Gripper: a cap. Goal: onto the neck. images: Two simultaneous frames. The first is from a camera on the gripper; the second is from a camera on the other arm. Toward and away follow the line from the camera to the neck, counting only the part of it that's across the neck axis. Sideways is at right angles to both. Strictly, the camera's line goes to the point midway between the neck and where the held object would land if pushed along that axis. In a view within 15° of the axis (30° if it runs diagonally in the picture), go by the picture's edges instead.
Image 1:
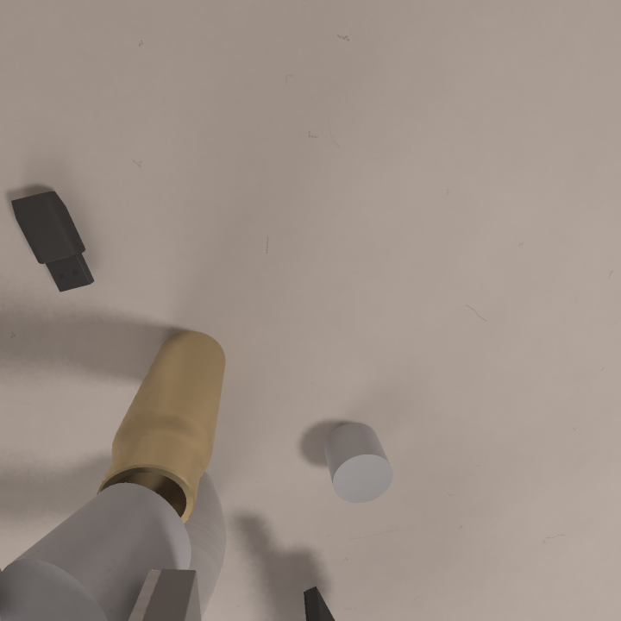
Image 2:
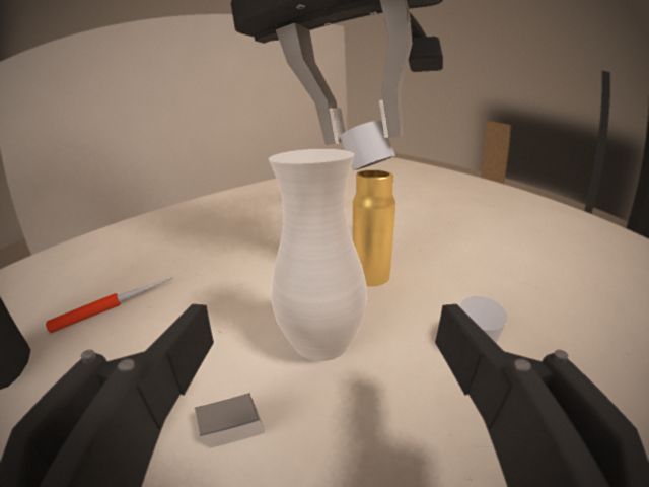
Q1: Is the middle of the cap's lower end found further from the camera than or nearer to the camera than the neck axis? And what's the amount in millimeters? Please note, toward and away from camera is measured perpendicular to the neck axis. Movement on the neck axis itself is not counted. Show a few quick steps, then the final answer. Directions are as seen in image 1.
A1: Image 1: leading end at [140, 535], neck at [146, 503]
Image 2: leading end at [374, 163], neck at [374, 173]
Let g be the gap along the axis, d the offset away from image 1's camera, and s the offset to the right in image 1
s ≈ 1.0 mm
In image 1 it looks 7.1 mm out along the axis: 0.73 g + 0.68 d = 7.1
In image 2 it looks 6.5 mm out along the axis: 0.97 g - 0.2 d - 0.12 s = 6.5
Solving: g = 7.4 mm, d = 2.6 mm
Final answer: further, 2.6 mm
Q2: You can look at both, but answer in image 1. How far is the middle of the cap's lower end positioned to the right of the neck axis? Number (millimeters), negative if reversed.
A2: 1.0
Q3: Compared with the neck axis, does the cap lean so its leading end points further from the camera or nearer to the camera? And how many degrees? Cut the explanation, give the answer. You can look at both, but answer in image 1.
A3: further, 1°
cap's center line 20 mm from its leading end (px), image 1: [69, 610]
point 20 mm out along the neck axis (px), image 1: [121, 579]
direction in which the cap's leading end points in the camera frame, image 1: [0.28, -0.18, 0.94]
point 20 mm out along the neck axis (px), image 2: [375, 143]
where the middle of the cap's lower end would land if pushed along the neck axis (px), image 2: [374, 174]
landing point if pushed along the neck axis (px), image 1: [147, 511]
